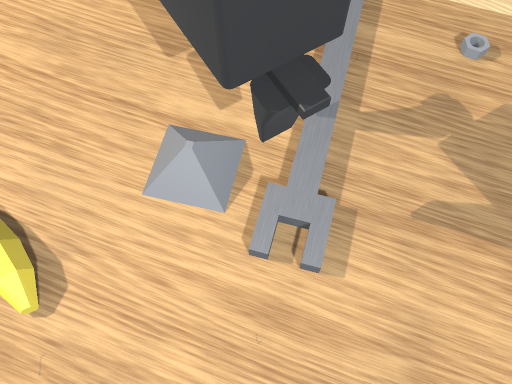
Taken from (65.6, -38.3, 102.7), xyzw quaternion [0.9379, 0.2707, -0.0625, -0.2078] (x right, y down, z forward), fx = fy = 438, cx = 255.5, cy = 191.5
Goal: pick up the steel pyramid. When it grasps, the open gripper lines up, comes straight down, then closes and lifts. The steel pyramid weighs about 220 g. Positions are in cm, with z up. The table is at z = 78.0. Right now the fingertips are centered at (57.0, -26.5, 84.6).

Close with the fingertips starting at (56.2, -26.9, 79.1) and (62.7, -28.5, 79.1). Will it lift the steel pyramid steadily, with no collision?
No.
